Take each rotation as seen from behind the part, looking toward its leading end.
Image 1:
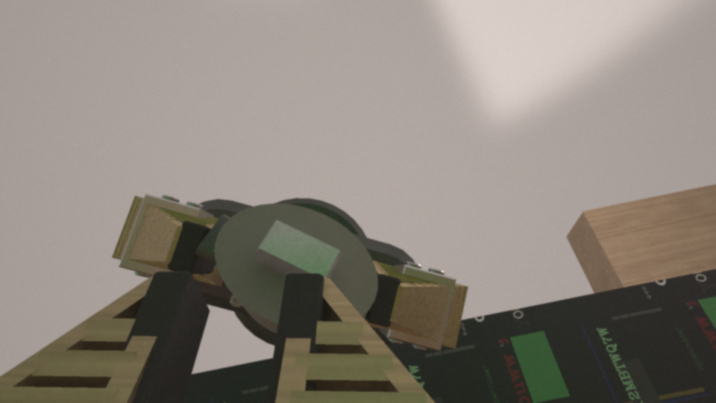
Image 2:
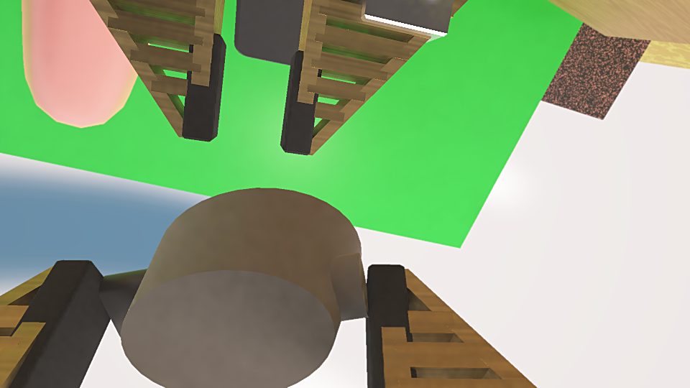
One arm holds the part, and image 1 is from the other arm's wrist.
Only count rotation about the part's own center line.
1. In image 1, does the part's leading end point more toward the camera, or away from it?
Toward
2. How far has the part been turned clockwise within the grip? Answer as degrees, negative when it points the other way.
-12
